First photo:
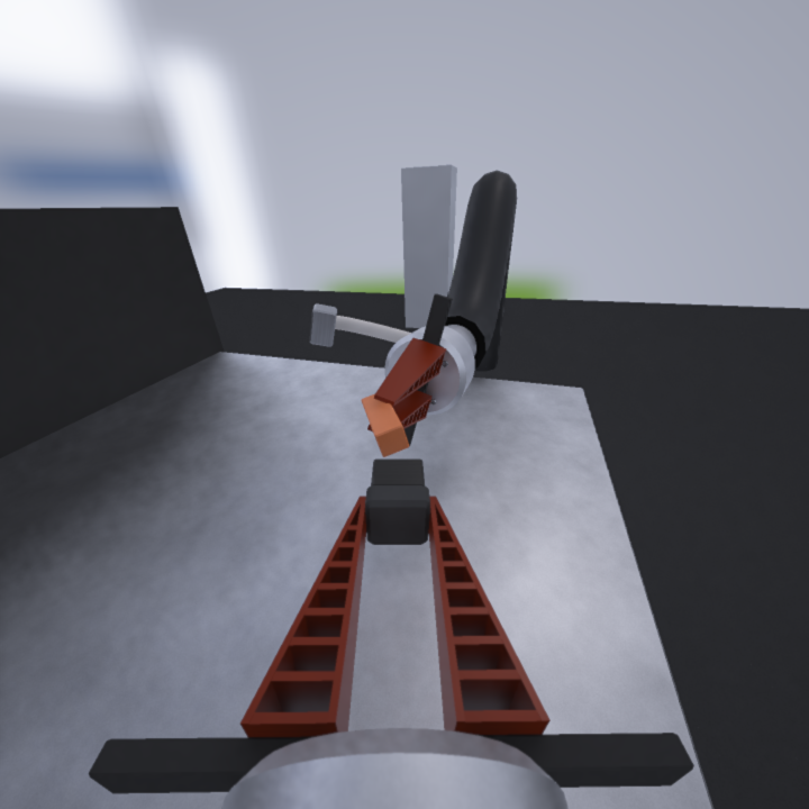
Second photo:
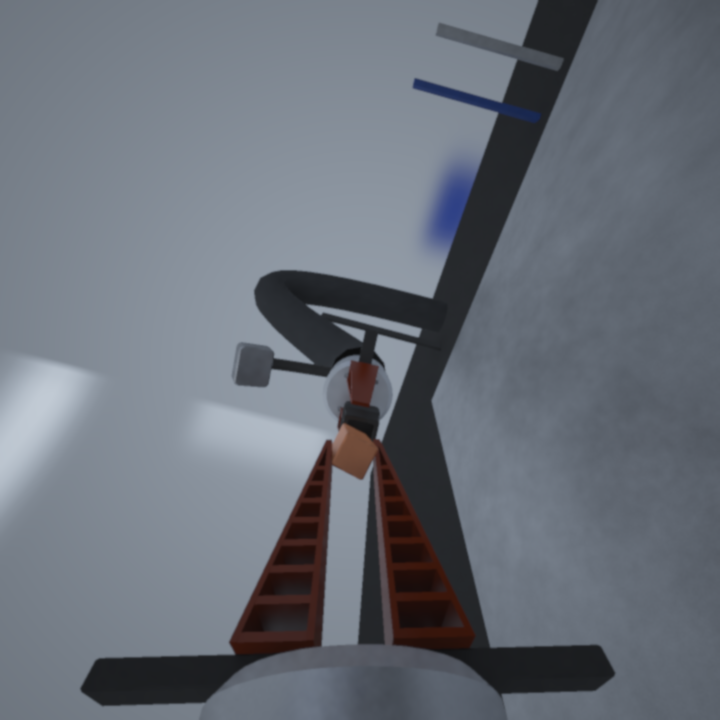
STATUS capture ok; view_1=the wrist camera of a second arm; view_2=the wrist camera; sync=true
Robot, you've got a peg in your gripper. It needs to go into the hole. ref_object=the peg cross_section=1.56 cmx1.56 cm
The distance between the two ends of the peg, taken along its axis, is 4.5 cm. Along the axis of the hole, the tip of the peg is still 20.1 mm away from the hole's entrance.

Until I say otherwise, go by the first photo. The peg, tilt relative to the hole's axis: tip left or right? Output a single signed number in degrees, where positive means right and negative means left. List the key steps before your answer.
Tip at (392, 442)
30 mm back along its center line: (380, 415)
If it were straight, that would be at (393, 412)
The difference has a component of 12.9 px left
At about 1.65 px/mm, that's 12.9 / 1.65 = 7.8 mm
Its rear end leans asin(7.8 / 30) = 15° that way, so its tip points right
=> +15

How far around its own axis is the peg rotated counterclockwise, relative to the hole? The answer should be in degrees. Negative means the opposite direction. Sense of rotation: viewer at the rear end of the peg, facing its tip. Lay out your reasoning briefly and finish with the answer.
Across its tip, its midline runs from (380, 447) to (405, 437)
Matched to the hole, that would run from (379, 444) to (405, 440)
So it's rolled about 16° clockwise
=> -16

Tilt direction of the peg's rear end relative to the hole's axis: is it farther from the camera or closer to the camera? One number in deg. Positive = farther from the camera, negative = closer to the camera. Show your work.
Tip at (392, 442)
30 mm back along its center line: (380, 415)
If it were straight, that would be at (393, 412)
The difference has a component of 2.0 px farther from the camera
At about 1.41 px/mm, that's 2.0 / 1.41 = 1.4 mm
Its rear end leans asin(1.4 / 30) = 3° that way, so its tip points closer to the camera
=> +3

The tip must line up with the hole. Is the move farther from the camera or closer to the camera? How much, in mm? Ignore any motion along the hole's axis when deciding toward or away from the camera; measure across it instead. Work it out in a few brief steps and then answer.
The first photo: tip at (392, 442), hole at (398, 477)
The second photo: tip at (348, 441), hole at (358, 434)
Let g be the gap along the axis, d the offset away from the first photo's camera, and s the offset to the right in the first photo
s ≈ -2.9 mm
In the first photo it looks 18.1 mm out along the axis: 0.67 g - 0.74 d - 0.01 s = 18.1
In the second photo it looks -5.6 mm across the axis (right is positive): 0.98 d - 0.18 s = -5.6
Solving: g = 20.1 mm, d = -6.2 mm
=> farther, 6.2 mm

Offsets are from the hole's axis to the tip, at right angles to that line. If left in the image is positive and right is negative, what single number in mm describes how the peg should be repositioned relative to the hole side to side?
-2.9 mm

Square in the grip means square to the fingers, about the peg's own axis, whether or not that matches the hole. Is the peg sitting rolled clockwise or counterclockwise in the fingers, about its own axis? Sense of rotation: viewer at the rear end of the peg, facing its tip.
clockwise
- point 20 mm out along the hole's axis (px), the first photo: (398, 451)
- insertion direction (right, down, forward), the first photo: [0.01, 0.50, -0.87]
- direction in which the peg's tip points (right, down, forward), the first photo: [0.27, 0.44, -0.85]
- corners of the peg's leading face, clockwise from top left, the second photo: (343, 424), (365, 435), (353, 457), (332, 446)
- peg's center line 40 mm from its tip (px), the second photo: (354, 454)
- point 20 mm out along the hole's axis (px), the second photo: (358, 447)
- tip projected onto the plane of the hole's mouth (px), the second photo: (350, 428)
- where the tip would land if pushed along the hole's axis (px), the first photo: (392, 467)
